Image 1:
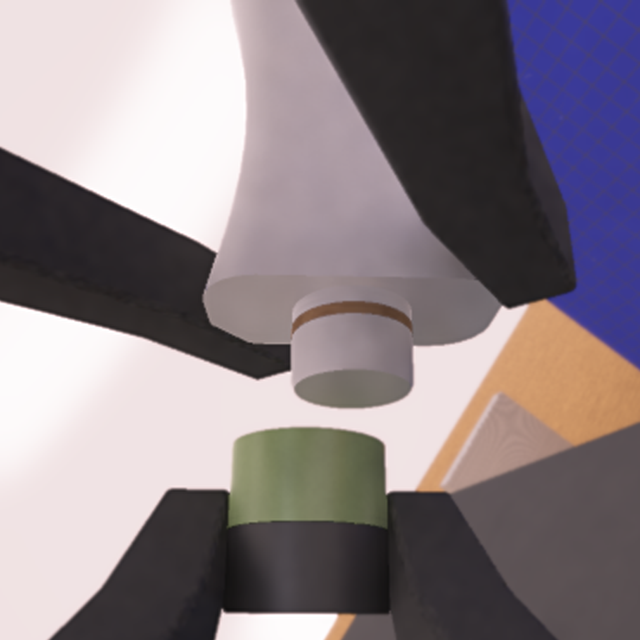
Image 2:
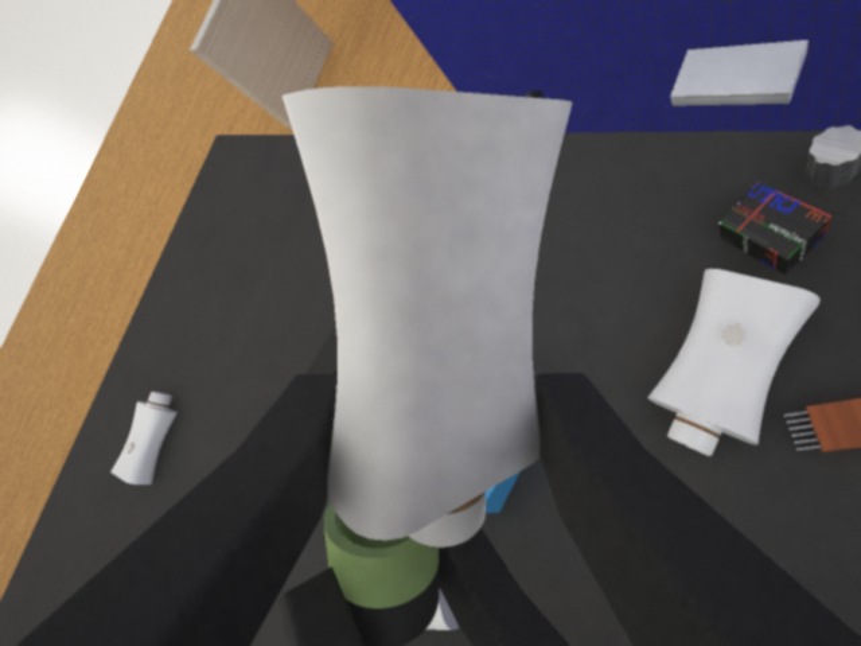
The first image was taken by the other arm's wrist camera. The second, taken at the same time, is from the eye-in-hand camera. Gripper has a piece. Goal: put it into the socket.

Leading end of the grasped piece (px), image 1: (352,391)
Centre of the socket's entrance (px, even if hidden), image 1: (309,447)
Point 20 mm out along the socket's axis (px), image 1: (310,328)
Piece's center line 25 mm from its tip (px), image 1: (351,233)
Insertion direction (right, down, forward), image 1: [-0.01, 0.95, -0.31]
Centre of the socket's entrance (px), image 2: (381,511)
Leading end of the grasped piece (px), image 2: (440,513)
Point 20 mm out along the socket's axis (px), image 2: (377,427)
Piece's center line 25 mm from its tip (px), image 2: (440,396)
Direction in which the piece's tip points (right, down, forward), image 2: [0.00, 0.94, 0.34]
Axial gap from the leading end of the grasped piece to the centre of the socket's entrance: 5.0 mm
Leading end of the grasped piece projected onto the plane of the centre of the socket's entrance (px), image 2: (440,533)
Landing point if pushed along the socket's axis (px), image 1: (352,425)
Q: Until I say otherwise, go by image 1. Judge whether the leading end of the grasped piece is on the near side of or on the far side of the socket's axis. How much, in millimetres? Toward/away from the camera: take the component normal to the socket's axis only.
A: 11.9 mm to the near side
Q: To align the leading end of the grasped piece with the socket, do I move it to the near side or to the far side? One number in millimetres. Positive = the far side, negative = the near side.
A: 11.9
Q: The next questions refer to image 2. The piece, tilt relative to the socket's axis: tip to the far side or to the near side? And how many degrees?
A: 0°
